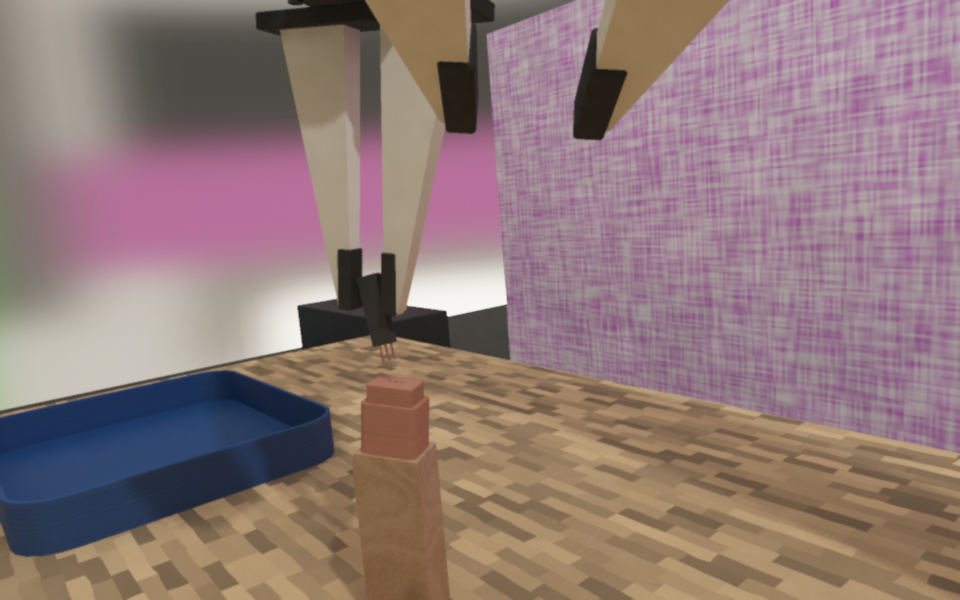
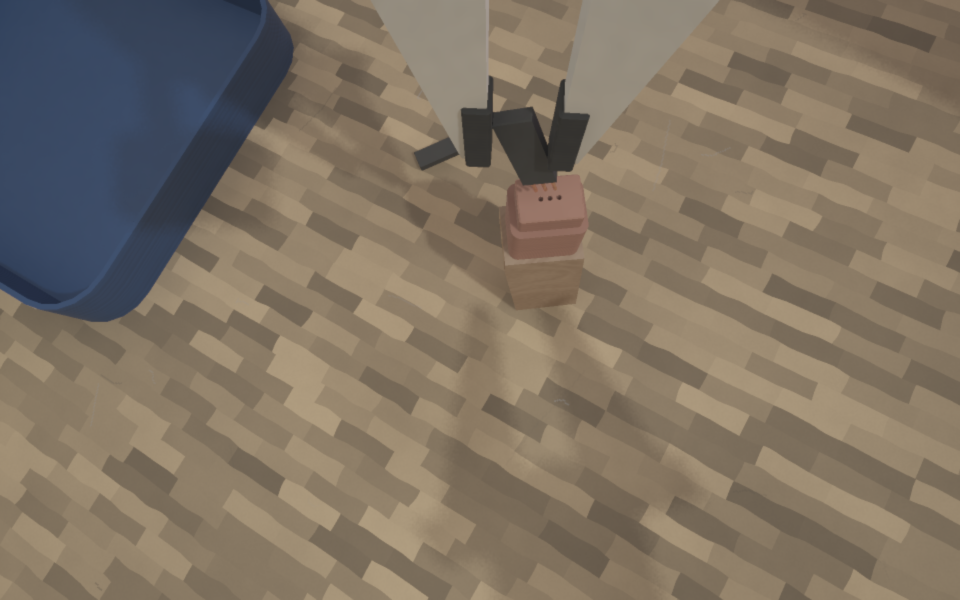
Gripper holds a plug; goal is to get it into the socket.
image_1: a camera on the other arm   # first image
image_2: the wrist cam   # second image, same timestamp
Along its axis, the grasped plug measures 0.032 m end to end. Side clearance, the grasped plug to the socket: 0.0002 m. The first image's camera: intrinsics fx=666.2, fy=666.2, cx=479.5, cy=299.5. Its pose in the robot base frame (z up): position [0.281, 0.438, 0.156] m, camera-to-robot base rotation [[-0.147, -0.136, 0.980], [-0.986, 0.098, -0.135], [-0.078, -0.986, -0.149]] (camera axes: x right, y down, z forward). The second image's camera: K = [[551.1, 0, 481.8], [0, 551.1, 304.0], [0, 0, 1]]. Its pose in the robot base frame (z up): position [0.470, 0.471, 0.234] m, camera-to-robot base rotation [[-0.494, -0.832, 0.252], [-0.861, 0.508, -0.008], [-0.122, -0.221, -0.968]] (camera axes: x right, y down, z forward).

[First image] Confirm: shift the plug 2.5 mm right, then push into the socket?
No. Tilt the plug's rear end 14° right and 12° towards the camera, pivoting on its tip. Roll it 8° counterclockwise, as seen from its rear end. Then make that move, and slide it straight in.
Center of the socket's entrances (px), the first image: [395, 381]
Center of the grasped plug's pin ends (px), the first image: [389, 360]
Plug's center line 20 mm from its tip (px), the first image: [376, 307]
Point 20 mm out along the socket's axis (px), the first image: [395, 328]
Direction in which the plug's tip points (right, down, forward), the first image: [0.24, 0.97, 0.00]
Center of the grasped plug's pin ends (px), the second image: [545, 189]
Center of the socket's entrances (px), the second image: [549, 198]
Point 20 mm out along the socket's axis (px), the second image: [558, 162]
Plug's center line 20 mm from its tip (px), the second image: [526, 147]
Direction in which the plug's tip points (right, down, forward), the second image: [0.32, 0.29, 0.90]
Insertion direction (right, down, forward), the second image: [0.01, 0.23, 0.97]
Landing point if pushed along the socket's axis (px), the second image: [542, 202]
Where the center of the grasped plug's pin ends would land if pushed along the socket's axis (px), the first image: [388, 381]
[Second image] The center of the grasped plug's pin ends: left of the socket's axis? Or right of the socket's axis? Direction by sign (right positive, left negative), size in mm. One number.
-1.6
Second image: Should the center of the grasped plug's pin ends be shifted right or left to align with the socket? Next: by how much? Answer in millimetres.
1.6 mm right
